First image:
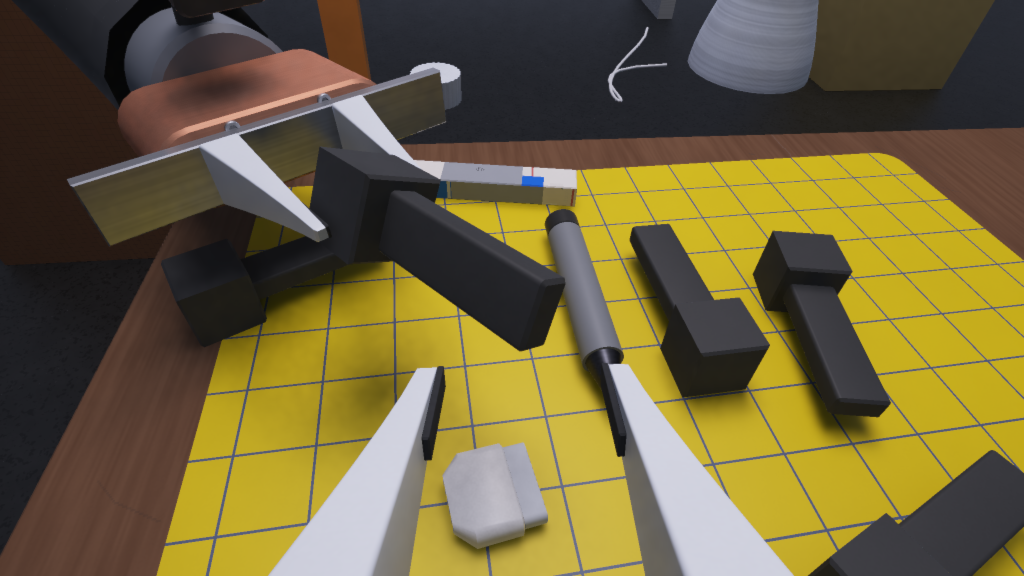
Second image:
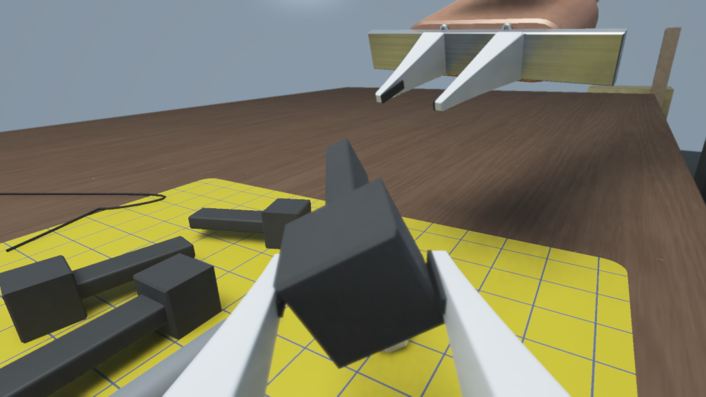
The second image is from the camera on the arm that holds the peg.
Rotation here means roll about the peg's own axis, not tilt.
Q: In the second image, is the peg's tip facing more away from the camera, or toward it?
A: away
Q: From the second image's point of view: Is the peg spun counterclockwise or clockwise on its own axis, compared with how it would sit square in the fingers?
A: counterclockwise
